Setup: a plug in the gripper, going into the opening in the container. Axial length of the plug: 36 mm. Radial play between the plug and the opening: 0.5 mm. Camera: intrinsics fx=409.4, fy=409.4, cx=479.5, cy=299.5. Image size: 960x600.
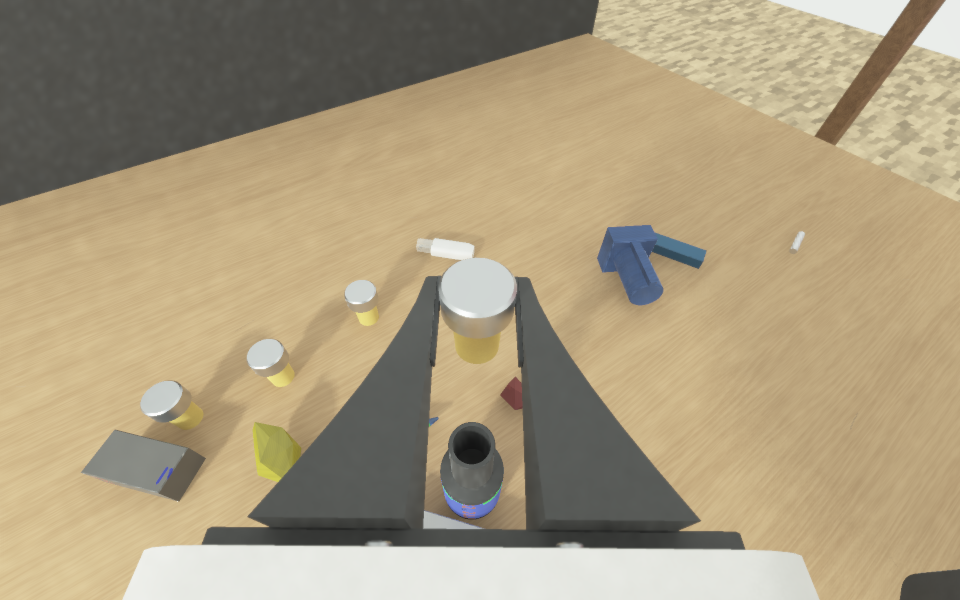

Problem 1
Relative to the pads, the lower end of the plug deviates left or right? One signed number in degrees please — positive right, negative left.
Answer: 0
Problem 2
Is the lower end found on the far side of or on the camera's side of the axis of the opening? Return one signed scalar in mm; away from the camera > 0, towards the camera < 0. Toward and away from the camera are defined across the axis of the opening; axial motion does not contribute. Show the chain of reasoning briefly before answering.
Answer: Lower end at (477, 344), opening at (471, 444)
Gap along the axis ≈ 66.4 mm
Pushed straight in, it lands at (476, 413)
Its miss has a component of 30.6 px away from the camera
Scale that way ≈ 1.97 px/mm
Offset = 30.6 / 1.97 = 15.5 mm
Answer: 15.5
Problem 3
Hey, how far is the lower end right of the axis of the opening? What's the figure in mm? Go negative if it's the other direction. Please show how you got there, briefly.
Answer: Lower end at (477, 344), opening at (471, 444)
Gap along the axis ≈ 66.4 mm
Pushed straight in, it lands at (476, 413)
Its miss has a component of 4.3 px right
Scale that way ≈ 2.01 px/mm
Offset = 4.3 / 2.01 = 2.1 mm
Answer: 2.1
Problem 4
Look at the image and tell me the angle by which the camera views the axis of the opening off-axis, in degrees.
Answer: 19
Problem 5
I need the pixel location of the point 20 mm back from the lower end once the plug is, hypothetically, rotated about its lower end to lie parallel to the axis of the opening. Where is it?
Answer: (477, 313)
